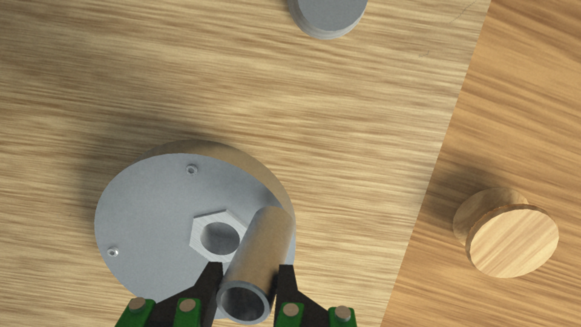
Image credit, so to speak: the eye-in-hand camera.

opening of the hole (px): [219, 239]
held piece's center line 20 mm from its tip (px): [262, 252]
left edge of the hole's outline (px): [200, 234]
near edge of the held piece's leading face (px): [278, 207]
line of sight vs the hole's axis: 39°
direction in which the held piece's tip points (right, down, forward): [0.17, -0.40, 0.90]
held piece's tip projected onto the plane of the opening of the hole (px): [275, 212]
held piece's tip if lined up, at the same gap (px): [215, 251]
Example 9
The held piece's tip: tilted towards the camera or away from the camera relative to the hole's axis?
towards
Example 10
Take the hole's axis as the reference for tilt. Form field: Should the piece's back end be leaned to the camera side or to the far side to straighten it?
The back end should be leaned 2° to the camera side.
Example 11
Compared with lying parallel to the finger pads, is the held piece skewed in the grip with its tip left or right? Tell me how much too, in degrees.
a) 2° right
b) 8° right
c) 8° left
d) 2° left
b
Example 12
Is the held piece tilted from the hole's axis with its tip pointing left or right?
right
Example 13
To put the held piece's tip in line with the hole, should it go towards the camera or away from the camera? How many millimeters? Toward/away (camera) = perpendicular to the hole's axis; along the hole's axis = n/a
23 mm away
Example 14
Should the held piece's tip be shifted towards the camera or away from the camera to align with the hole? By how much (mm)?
23 mm away
